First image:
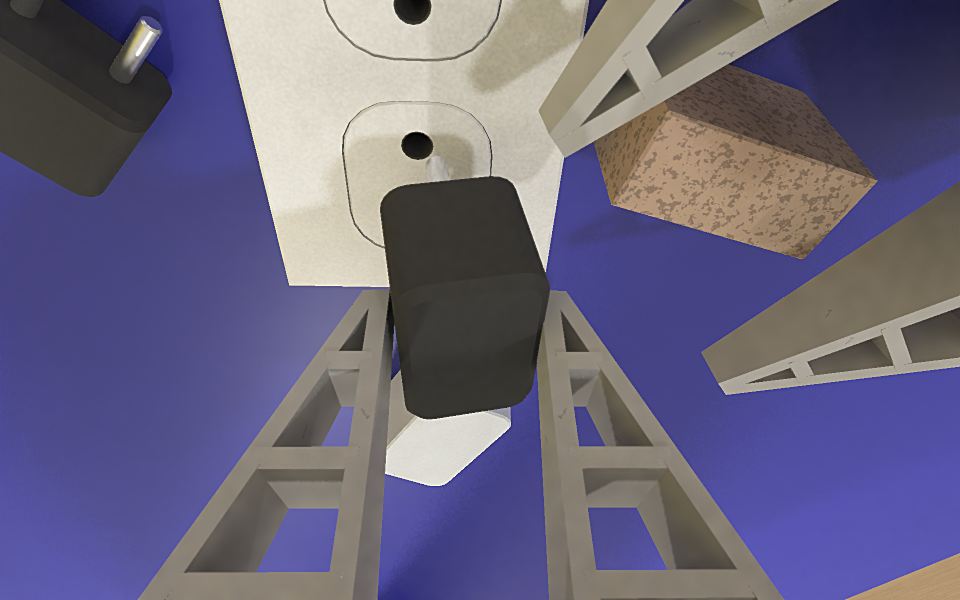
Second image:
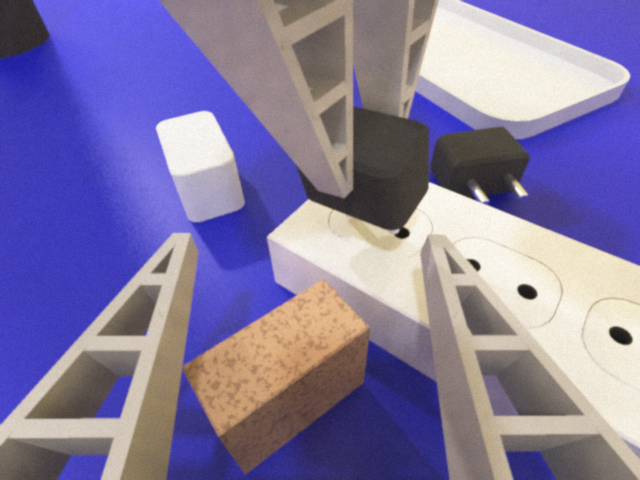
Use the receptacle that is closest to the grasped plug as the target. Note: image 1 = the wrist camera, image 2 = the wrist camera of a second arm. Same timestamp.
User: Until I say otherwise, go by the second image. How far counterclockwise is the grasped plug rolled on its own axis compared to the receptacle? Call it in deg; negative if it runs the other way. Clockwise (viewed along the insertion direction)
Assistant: +1.2
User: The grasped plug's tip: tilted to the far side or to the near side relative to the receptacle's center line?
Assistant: far side
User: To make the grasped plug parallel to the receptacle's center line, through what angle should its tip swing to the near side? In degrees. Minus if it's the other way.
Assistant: +6.8
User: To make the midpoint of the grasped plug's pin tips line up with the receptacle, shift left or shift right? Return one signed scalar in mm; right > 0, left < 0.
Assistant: +3.4
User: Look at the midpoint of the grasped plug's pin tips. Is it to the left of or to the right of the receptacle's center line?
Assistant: left
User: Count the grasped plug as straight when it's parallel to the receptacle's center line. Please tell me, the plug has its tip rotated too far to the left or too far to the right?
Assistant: Too far to the right.
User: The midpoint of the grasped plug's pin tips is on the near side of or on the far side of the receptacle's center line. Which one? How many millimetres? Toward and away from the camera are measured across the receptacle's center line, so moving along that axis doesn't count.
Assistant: near side, 2.7 mm
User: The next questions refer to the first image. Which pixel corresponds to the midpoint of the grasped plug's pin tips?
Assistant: [436, 199]
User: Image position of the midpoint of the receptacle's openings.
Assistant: [418, 185]
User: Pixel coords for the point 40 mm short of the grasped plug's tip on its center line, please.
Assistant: [470, 351]
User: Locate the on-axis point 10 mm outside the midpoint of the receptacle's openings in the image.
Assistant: [416, 213]
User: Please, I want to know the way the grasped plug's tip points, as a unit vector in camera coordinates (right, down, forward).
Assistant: [-0.19, -0.76, 0.62]
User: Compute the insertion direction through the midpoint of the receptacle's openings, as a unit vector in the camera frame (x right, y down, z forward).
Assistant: [-0.02, -0.71, 0.71]
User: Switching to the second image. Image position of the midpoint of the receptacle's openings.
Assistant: [379, 222]
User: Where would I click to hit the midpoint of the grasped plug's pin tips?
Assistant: [370, 221]
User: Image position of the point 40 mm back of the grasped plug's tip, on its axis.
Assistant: [356, 138]
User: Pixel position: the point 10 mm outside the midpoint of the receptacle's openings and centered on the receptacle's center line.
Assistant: [381, 203]
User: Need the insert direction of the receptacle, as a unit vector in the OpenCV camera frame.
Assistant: [0.03, 0.67, 0.74]
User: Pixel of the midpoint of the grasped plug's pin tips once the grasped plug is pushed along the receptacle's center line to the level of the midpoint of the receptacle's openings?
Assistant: [370, 226]
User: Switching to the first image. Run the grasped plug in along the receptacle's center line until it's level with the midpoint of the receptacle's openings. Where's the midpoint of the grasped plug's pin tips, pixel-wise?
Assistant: [437, 192]
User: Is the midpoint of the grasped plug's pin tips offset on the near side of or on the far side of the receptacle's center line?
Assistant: far side
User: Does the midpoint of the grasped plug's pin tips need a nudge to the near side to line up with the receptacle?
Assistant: yes
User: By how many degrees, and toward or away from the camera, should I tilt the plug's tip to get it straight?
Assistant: 4.3 degrees, away from the camera.
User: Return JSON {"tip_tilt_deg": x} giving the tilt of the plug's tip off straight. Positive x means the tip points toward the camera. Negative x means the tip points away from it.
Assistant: {"tip_tilt_deg": 4.3}
